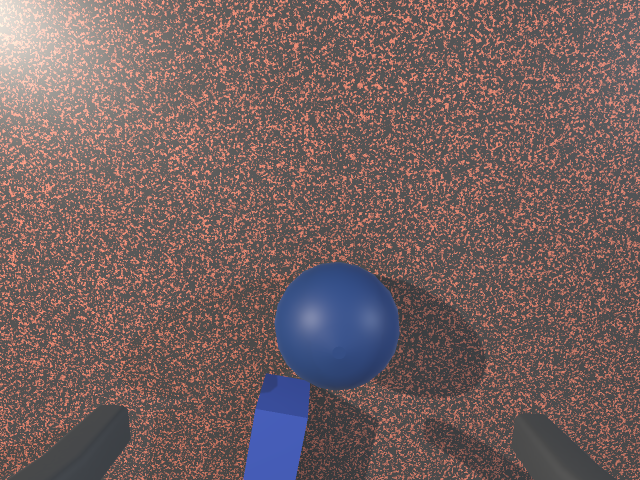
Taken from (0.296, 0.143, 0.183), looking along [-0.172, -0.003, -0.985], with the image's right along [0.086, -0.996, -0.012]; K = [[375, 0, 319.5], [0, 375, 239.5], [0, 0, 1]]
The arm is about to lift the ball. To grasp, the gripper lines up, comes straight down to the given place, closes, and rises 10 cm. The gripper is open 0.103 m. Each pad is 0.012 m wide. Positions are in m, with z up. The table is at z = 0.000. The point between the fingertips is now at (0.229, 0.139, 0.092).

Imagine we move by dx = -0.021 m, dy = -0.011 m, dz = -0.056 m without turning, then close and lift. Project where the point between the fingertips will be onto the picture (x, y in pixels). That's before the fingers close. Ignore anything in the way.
(344, 387)

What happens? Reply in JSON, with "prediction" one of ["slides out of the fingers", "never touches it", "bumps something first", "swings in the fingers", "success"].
{"prediction": "slides out of the fingers"}
